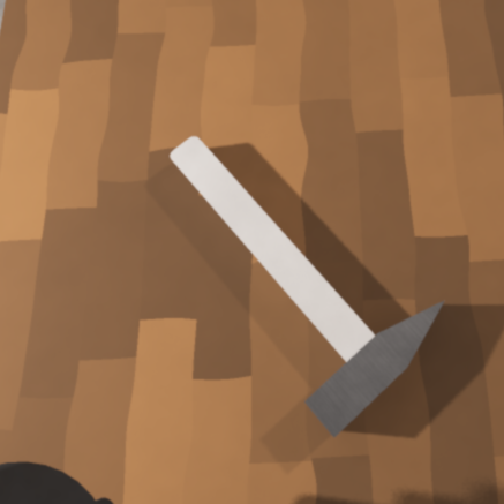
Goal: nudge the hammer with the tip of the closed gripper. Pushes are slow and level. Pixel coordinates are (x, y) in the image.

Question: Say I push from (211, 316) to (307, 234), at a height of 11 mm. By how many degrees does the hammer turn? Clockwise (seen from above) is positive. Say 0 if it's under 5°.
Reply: 26
